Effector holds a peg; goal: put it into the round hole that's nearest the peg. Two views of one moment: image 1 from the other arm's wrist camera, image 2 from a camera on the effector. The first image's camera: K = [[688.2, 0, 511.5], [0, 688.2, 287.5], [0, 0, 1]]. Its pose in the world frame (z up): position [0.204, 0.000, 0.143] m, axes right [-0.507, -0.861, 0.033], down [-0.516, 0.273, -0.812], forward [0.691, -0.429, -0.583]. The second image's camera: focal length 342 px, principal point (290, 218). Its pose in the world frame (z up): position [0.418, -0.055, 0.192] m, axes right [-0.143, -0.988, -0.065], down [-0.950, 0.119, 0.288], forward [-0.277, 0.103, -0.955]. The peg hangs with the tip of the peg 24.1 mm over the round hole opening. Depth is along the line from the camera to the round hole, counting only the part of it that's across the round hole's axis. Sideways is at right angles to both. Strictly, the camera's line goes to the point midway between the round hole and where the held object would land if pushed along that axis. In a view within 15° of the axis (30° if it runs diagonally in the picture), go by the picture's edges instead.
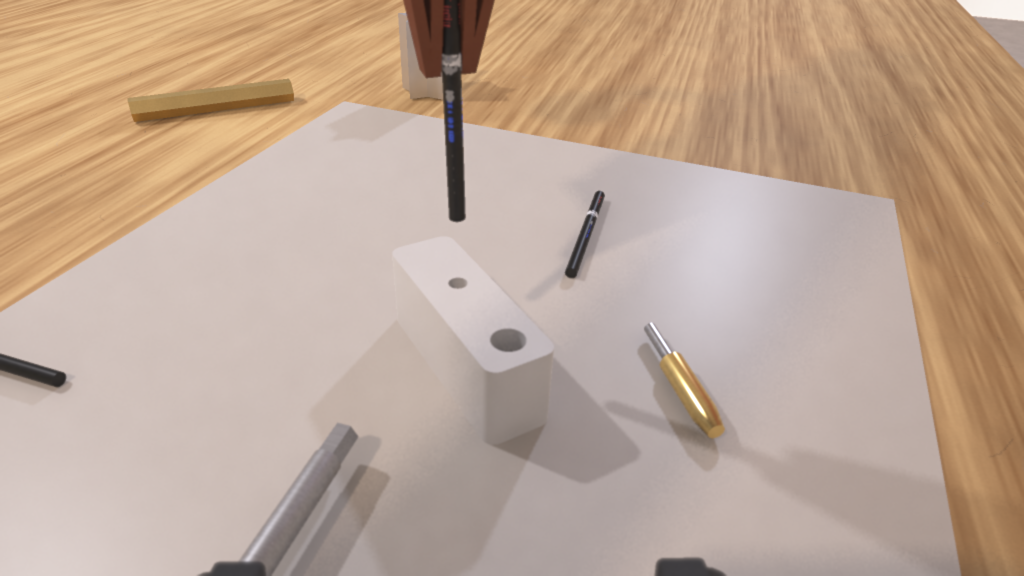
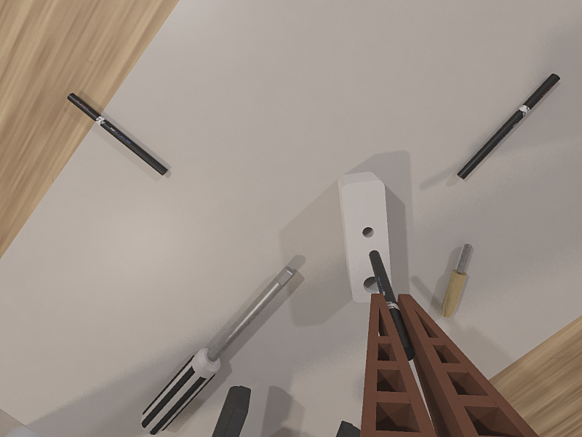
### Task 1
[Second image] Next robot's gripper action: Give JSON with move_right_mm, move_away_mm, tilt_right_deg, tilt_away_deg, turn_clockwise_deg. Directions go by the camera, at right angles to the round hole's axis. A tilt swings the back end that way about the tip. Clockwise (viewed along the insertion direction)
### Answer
{"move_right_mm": 1.7, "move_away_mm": -1.9, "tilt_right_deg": 2, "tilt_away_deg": -1, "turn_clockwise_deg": 0}
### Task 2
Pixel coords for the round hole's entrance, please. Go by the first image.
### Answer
(457, 283)
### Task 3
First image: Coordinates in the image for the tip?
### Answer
(457, 217)
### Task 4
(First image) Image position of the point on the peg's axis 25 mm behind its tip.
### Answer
(454, 134)
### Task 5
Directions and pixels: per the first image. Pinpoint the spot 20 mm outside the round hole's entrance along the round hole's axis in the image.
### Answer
(457, 225)
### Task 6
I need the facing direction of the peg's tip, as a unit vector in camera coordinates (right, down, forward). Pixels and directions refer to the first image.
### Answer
[-0.02, 0.79, 0.62]
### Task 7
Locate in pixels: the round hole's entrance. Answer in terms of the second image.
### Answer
(368, 232)
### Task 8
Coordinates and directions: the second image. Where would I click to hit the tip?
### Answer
(374, 255)
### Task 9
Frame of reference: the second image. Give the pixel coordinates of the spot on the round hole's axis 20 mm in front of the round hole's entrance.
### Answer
(374, 246)
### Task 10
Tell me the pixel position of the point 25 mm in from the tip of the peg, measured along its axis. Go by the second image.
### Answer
(382, 282)
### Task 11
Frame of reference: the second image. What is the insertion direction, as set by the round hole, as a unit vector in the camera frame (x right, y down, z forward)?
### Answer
[0.06, -0.29, 0.96]
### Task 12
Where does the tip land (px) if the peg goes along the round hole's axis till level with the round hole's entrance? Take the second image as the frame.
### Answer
(366, 236)
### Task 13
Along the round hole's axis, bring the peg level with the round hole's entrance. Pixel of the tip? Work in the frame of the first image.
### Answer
(458, 287)
